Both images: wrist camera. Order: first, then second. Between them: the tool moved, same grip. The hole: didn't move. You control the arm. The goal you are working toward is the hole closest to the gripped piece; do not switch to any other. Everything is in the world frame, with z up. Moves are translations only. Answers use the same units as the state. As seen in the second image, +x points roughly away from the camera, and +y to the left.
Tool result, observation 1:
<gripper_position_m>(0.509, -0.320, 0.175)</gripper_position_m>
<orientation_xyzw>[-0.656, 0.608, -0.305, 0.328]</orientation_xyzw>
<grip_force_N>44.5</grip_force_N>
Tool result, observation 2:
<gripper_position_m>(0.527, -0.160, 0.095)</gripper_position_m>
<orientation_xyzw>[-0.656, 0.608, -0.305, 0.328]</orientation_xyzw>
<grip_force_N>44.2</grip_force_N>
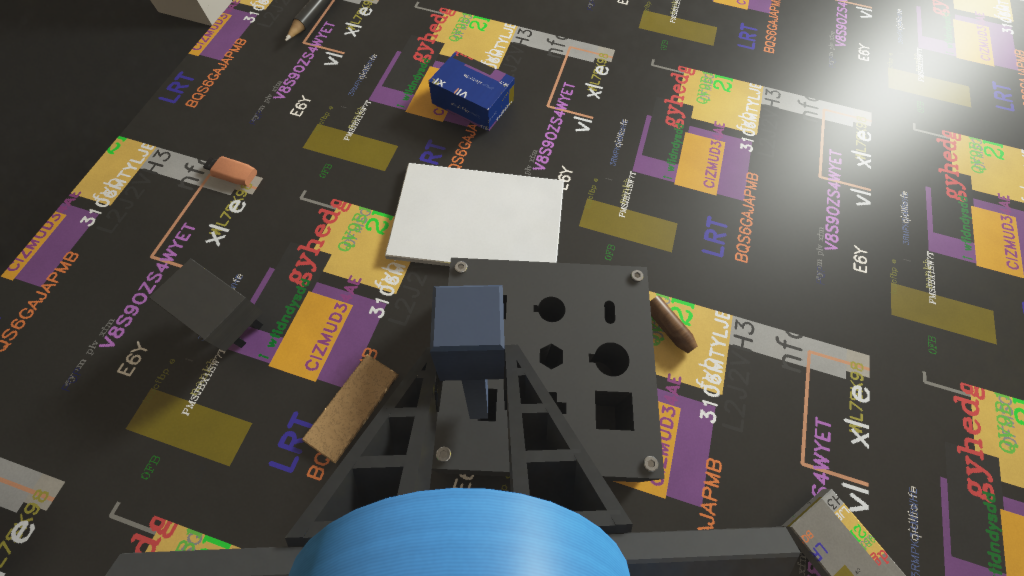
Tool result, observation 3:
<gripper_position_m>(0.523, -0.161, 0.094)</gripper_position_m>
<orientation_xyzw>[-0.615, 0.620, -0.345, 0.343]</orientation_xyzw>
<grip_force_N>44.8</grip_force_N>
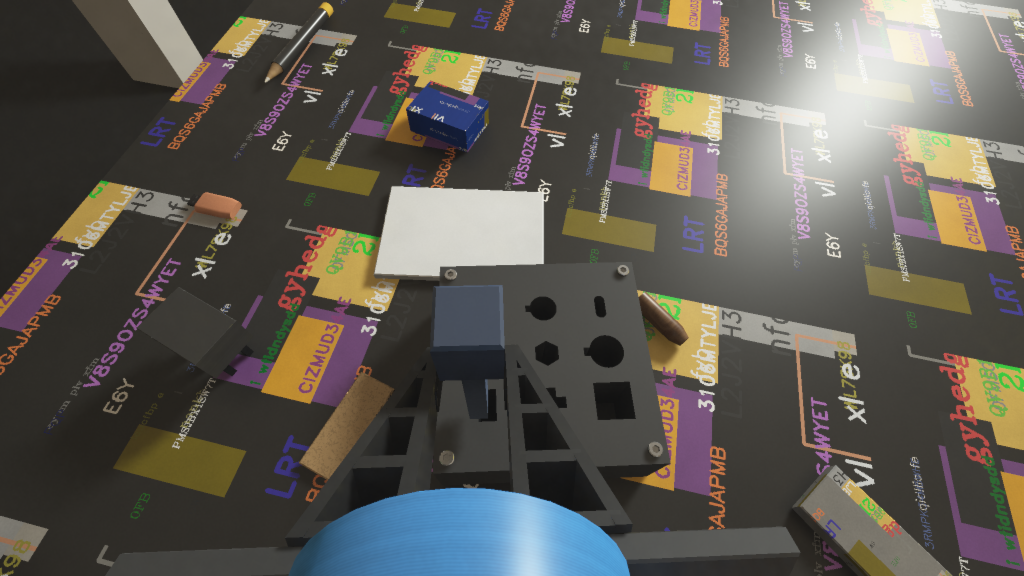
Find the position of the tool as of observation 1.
(0.509, -0.320, 0.175)
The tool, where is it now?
(0.523, -0.161, 0.094)
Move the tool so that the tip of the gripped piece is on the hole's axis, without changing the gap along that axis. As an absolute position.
(0.524, -0.164, 0.094)
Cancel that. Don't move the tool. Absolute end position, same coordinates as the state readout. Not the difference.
(0.523, -0.161, 0.094)
